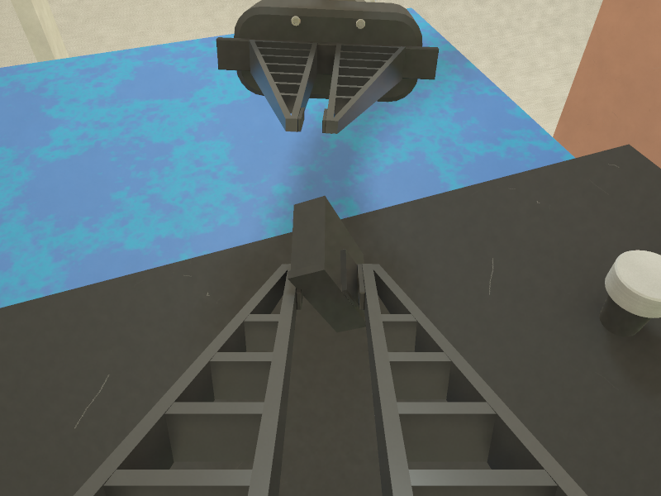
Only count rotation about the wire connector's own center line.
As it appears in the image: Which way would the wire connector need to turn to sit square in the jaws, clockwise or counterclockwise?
clockwise
